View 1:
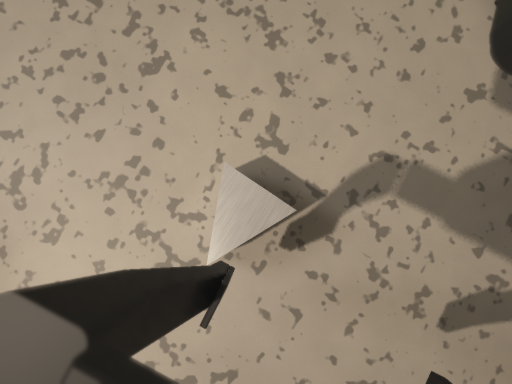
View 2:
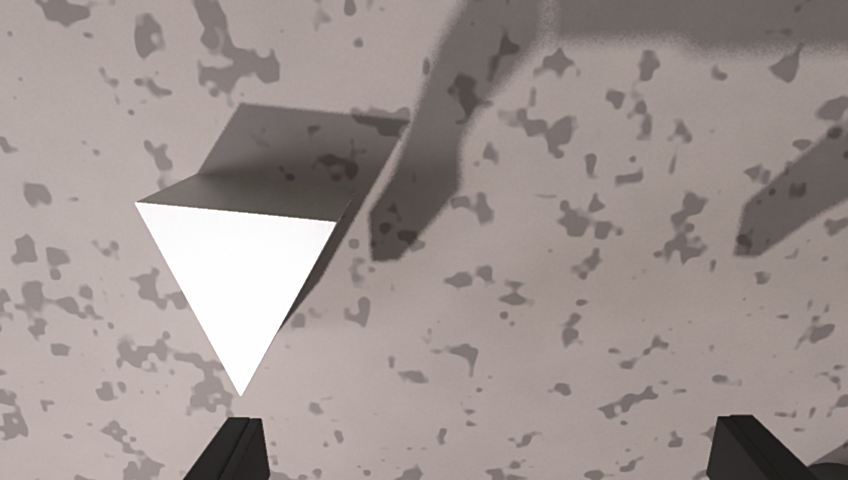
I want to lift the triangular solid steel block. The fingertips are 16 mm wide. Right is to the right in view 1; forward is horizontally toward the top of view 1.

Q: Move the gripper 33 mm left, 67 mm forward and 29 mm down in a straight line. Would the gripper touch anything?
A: No
